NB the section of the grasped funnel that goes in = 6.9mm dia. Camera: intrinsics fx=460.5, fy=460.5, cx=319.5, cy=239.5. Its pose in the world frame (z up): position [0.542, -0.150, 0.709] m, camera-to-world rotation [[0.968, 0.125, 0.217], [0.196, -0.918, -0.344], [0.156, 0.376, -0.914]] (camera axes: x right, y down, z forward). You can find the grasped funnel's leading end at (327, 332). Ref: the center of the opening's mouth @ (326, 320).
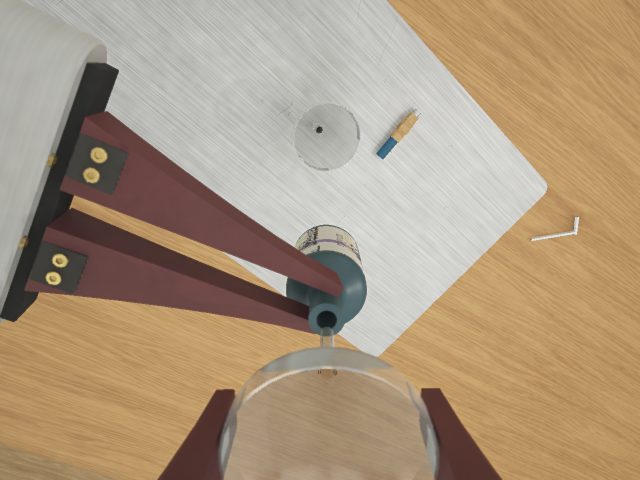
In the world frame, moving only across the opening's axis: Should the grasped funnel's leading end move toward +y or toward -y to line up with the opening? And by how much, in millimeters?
5.5 mm +y
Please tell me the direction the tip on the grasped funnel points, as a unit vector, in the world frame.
[0.19, -0.09, -0.98]
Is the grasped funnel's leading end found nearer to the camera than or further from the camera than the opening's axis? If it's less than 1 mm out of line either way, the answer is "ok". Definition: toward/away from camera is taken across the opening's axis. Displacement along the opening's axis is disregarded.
Further
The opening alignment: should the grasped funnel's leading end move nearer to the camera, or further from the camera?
Nearer
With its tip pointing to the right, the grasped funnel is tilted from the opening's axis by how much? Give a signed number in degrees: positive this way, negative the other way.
0.0
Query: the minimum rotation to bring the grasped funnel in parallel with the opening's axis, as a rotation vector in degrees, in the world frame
[1, 0, 0]
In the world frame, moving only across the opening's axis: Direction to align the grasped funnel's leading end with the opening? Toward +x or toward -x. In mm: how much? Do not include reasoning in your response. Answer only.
1.2 mm -x
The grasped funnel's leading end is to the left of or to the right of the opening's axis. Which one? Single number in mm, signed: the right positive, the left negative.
0.1
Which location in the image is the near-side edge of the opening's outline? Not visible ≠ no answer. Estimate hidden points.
(326, 310)
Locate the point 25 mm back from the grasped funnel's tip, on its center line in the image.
(327, 363)
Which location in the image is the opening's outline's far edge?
(326, 329)
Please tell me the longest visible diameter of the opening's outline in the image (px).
21
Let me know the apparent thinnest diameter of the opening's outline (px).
19
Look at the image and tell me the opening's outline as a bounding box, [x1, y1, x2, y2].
[316, 310, 336, 329]
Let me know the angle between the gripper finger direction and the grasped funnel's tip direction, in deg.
1.2
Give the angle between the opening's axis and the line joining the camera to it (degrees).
25.9
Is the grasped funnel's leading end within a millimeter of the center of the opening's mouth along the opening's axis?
Yes
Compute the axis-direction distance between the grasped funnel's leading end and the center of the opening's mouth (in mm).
0.4
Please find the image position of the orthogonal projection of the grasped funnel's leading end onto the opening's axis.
(326, 320)
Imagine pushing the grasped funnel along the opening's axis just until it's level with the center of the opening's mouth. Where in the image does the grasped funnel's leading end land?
(327, 332)
